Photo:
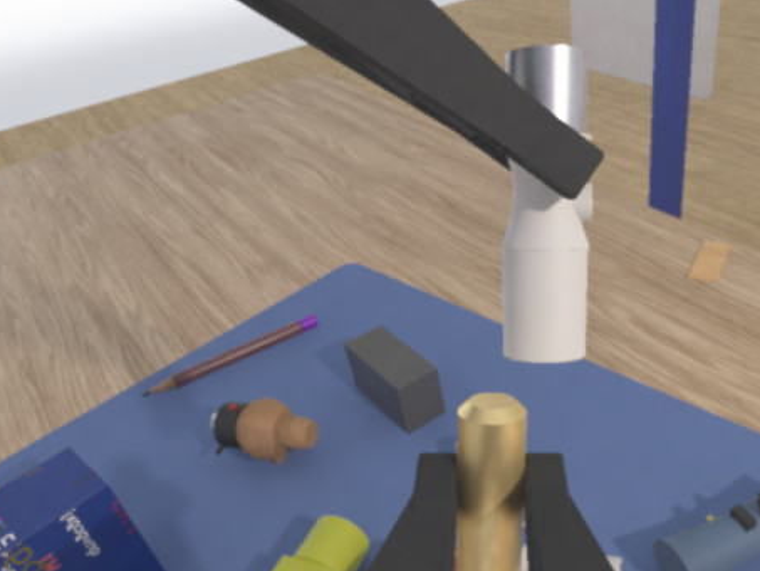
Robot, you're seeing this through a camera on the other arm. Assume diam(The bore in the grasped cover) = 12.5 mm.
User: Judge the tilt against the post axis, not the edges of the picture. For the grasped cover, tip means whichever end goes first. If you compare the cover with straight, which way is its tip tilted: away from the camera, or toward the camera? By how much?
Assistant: Toward the camera, 6 degrees
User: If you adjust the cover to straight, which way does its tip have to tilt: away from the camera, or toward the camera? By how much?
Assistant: Away from the camera, 6 degrees
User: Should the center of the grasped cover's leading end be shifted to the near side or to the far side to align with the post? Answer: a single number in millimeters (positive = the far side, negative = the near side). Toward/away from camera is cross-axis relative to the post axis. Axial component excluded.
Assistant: -24.0
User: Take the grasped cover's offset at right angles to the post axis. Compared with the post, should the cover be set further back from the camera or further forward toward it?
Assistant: Further forward
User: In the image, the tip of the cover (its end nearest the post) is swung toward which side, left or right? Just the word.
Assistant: right
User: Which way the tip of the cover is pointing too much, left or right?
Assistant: It points too much to the right.
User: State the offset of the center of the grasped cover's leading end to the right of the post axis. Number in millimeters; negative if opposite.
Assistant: 9.1
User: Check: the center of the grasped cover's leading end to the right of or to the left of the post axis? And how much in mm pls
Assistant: right, 9.1 mm
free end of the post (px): (492, 400)
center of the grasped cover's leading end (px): (543, 355)
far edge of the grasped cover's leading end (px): (543, 347)
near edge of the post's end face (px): (491, 409)
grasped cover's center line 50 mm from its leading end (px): (546, 87)
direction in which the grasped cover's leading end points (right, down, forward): [0.01, 0.97, 0.23]
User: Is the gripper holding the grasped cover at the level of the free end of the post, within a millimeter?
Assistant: yes
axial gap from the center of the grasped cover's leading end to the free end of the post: 1.0 mm
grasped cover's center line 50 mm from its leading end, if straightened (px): (555, 84)
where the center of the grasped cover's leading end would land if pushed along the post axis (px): (543, 359)
